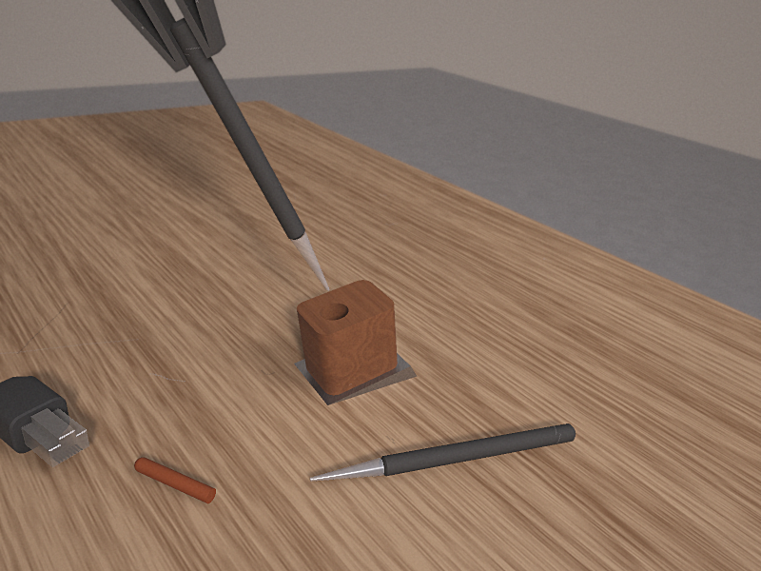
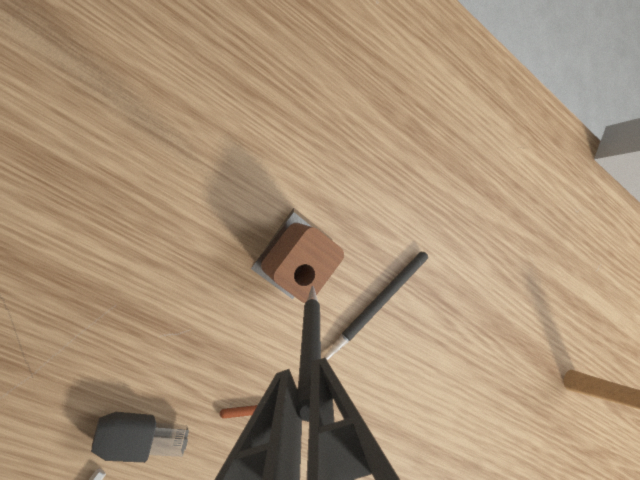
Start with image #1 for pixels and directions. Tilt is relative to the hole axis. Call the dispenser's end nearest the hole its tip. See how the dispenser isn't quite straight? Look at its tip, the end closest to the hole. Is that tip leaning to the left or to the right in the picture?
Right
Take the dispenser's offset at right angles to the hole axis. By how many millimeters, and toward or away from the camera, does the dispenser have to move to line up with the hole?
2.8 mm away from the camera.
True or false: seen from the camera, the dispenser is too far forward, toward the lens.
True
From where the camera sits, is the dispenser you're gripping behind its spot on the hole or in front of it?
In front
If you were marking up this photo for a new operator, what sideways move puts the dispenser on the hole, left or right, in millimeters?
Right, 1.2 mm
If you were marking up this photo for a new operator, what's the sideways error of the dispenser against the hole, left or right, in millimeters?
Left, 1.2 mm
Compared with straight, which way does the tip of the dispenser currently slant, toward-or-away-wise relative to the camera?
Toward the camera
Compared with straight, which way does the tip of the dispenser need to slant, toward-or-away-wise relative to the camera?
Away from the camera
